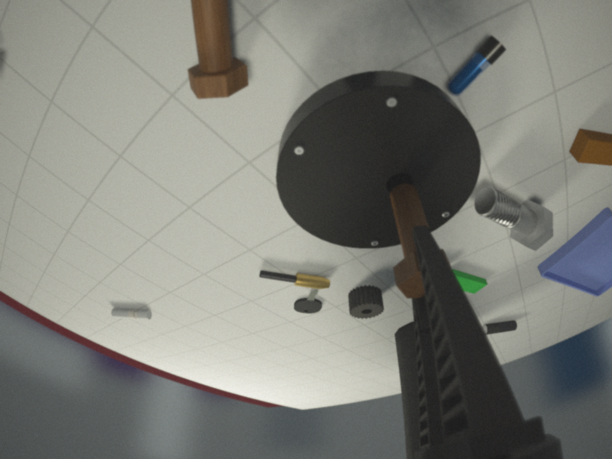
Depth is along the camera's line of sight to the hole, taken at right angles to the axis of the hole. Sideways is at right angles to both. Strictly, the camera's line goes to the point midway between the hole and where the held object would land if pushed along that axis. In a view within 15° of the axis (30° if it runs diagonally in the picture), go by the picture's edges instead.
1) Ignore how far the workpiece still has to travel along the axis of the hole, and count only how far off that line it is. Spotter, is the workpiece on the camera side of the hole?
No

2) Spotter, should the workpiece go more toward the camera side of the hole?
Yes
